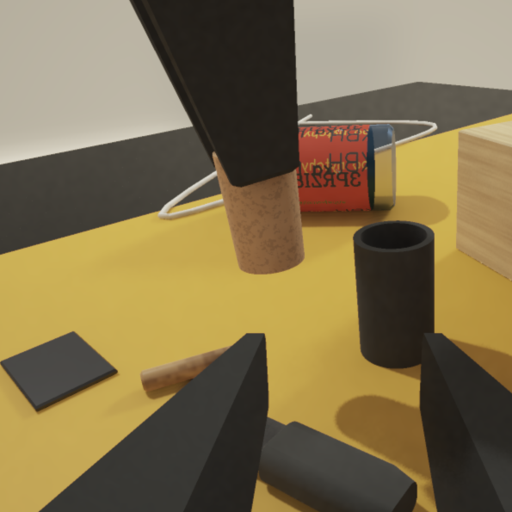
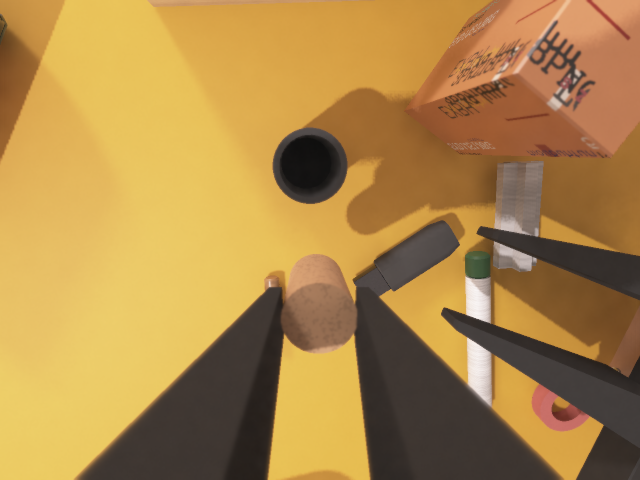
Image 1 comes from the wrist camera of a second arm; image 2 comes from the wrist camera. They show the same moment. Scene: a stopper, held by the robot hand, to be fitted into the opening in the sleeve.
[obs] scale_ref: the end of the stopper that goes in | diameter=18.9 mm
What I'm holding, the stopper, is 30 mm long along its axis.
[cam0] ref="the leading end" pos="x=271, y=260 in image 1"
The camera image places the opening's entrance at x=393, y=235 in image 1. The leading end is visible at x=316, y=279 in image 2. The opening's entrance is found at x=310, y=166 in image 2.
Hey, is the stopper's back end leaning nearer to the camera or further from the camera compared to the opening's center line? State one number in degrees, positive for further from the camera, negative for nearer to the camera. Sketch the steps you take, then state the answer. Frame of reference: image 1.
Leading end at x=271, y=260
20 mm back along its center line: x=259, y=188
If it were straight, that would be at x=262, y=188
The difference has a component of 0.7 px further from the camera
At about 1.26 px/mm, that's 0.7 / 1.26 = 0.6 mm
Its back end leans asin(0.6 / 20) = 2° that way, so its leading end points nearer to the camera
Answer: 2
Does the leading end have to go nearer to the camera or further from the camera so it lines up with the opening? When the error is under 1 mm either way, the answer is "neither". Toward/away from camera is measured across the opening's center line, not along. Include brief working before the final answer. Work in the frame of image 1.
Leading end at x=271, y=260, opening at x=393, y=235
Gap along the axis ≈ 1.4 mm
Pushed straight in, it lands at x=272, y=265
Its miss has a component of 19.8 px nearer to the camera
Scale that way ≈ 1.44 px/mm
Offset = 19.8 / 1.44 = 13.8 mm
Answer: further
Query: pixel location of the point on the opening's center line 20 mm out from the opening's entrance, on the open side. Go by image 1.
x=391, y=168
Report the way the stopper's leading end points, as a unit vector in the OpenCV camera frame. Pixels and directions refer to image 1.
[0.10, 0.91, 0.41]
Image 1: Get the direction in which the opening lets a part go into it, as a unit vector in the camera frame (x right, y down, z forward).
[0.07, 0.90, 0.43]
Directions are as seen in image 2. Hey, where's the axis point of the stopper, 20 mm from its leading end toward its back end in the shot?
x=318, y=303
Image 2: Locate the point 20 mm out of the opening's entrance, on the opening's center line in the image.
x=314, y=169
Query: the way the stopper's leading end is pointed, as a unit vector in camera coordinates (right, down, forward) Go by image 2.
[-0.04, -0.24, 0.97]
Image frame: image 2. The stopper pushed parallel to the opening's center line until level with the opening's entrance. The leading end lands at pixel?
x=315, y=278
